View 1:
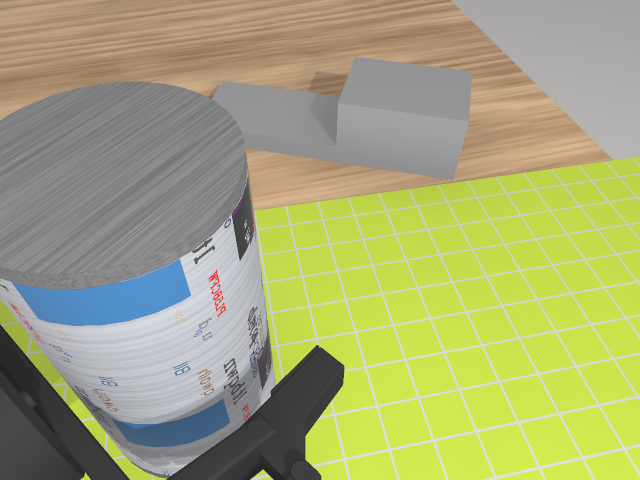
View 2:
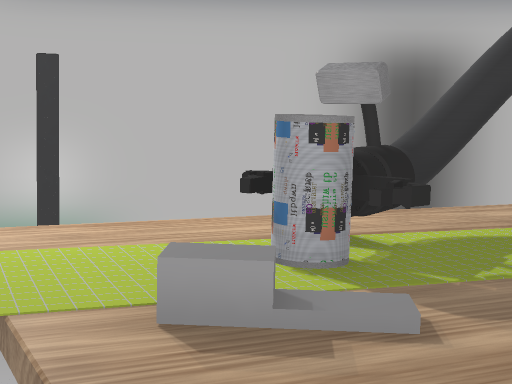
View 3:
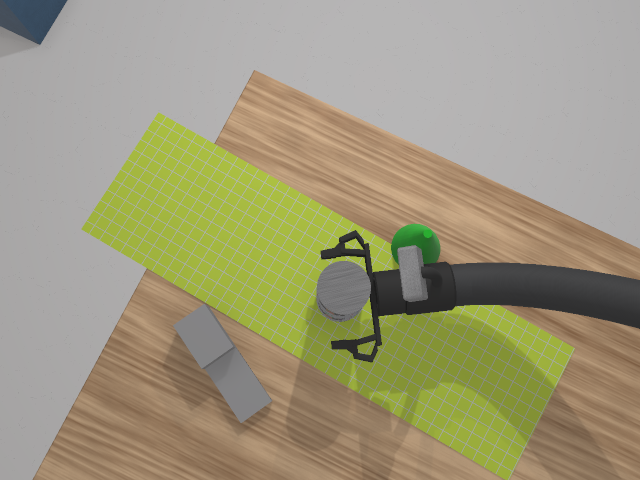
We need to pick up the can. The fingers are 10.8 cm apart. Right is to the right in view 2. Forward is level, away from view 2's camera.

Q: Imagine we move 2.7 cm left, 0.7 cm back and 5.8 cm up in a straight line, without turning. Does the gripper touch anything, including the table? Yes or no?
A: Yes
